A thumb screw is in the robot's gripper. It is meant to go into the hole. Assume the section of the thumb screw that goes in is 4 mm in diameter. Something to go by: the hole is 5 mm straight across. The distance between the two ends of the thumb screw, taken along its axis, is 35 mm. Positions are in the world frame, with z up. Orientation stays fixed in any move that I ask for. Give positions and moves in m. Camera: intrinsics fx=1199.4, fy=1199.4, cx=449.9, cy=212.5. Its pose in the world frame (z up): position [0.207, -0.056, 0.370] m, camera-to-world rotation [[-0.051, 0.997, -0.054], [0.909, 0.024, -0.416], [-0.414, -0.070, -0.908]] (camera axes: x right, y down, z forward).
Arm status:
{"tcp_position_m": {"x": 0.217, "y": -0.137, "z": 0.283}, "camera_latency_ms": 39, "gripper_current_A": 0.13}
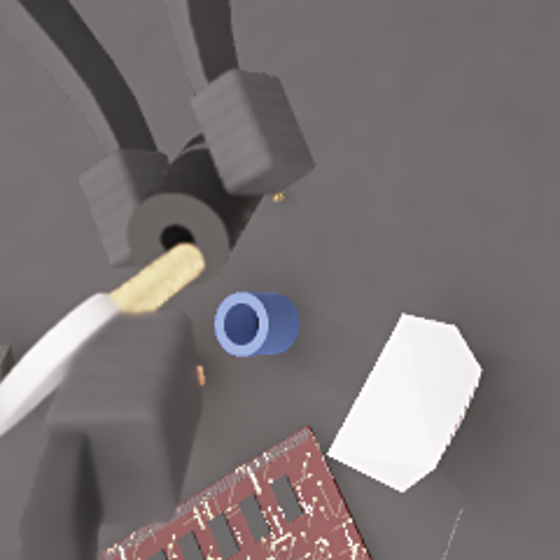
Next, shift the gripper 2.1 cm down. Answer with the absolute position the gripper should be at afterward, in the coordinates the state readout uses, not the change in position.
{"x": 0.217, "y": -0.137, "z": 0.262}
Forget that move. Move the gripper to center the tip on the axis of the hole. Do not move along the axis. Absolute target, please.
{"x": 0.227, "y": -0.148, "z": 0.282}
